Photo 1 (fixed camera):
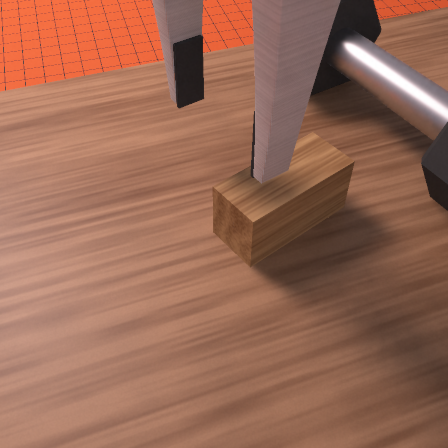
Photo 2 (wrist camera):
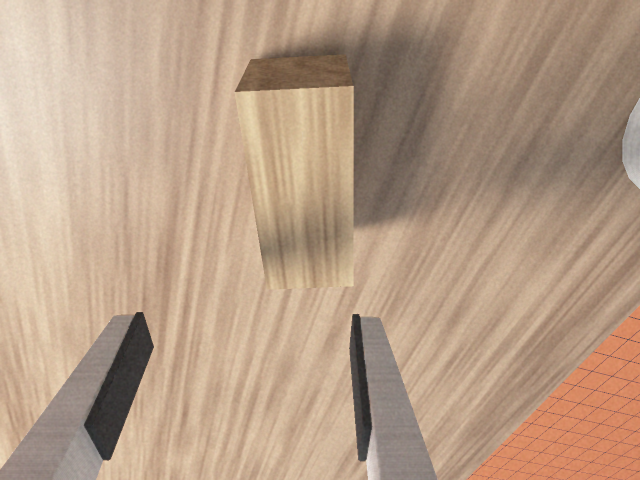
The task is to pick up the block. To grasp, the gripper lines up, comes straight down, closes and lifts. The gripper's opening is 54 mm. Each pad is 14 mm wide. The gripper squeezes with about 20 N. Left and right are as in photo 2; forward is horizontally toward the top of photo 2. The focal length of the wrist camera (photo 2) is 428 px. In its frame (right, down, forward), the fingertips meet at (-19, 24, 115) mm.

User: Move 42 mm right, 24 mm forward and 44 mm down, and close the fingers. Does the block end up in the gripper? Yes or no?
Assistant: No

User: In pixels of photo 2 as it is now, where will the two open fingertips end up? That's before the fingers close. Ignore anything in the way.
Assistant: (306, 172) and (474, 174)

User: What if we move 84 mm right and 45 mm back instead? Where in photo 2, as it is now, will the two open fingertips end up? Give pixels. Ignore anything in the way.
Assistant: (434, 420) and (595, 420)
